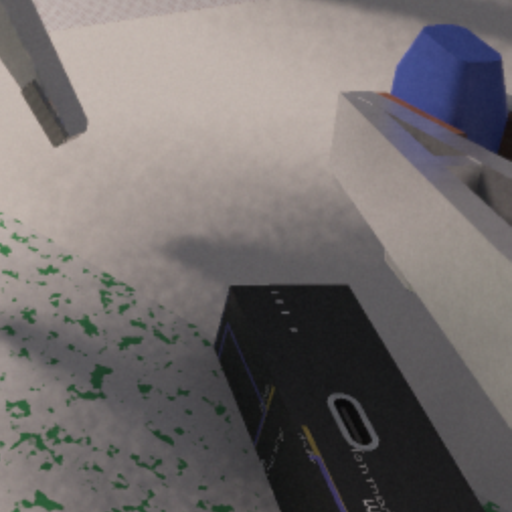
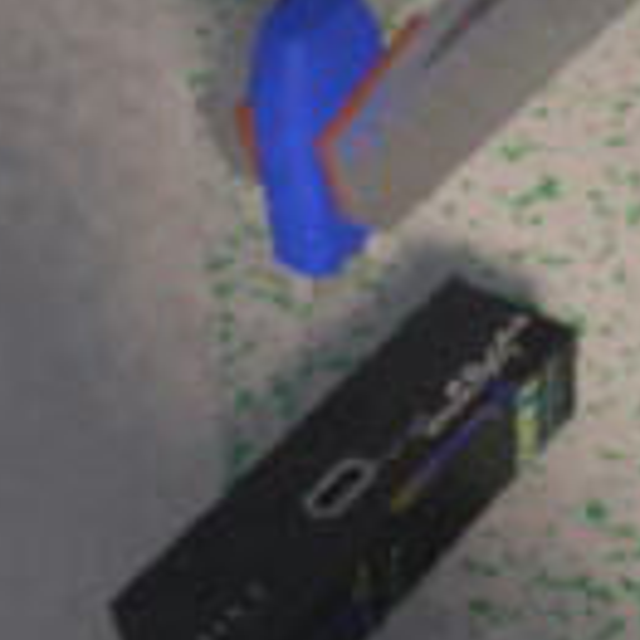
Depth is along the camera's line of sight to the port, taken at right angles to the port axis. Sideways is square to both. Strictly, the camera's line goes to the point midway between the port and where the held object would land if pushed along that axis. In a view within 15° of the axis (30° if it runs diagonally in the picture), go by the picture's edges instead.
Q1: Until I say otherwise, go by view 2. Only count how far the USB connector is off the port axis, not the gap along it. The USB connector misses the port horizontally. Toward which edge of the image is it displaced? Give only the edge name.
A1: right
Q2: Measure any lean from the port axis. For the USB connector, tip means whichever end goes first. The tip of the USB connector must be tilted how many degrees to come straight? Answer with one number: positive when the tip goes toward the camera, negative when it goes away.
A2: +5.6°
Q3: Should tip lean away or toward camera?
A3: toward
